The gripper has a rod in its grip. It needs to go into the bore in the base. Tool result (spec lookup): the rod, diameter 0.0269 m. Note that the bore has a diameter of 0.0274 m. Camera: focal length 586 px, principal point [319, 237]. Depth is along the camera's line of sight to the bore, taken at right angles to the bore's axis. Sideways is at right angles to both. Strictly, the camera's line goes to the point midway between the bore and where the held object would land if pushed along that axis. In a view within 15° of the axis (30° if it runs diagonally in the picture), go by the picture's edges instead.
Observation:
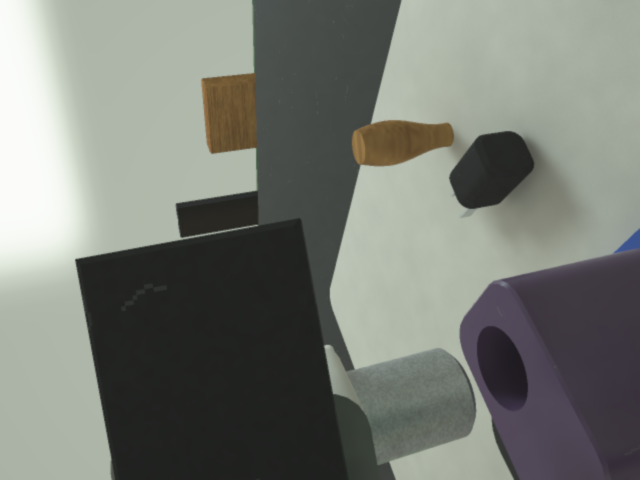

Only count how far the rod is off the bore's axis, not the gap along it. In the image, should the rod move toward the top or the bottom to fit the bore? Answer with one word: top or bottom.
top
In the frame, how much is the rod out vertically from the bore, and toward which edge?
3 mm, toward the bottom edge
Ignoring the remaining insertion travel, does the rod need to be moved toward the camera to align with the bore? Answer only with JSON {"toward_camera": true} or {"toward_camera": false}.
{"toward_camera": false}
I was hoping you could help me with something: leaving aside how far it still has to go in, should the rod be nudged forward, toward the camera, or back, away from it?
back
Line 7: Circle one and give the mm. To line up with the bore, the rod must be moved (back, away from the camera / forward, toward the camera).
Back, away from the camera, 4 mm
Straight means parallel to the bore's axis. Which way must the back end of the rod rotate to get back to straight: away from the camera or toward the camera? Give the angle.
Away from the camera, 2°
